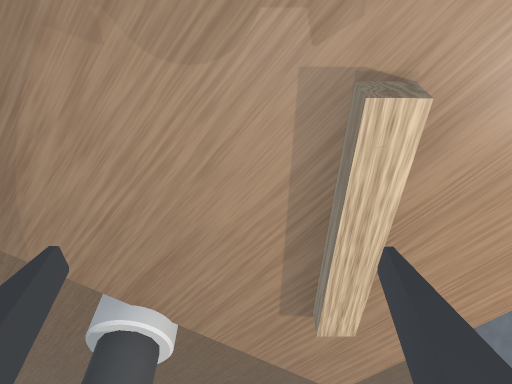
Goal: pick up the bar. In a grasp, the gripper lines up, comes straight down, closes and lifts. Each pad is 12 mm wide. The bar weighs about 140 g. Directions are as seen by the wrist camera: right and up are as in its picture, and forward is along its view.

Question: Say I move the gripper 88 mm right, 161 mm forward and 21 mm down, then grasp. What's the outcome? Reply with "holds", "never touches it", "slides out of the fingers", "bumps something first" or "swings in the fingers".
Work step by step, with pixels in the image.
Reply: Open fingertips: (292, 244) and (419, 245)
Their height above the table: 20 mm
Way in: clear.
The fingers overlap it by 7 mm from their tips.
Width at the pads: 36 mm
Once gripped, the pads press on it head-on.
Weight: about 140 g
Center of mass: (355, 237), 1 mm horizontally from the middle of where it's gripped
The pads can hold that.
Answer: holds
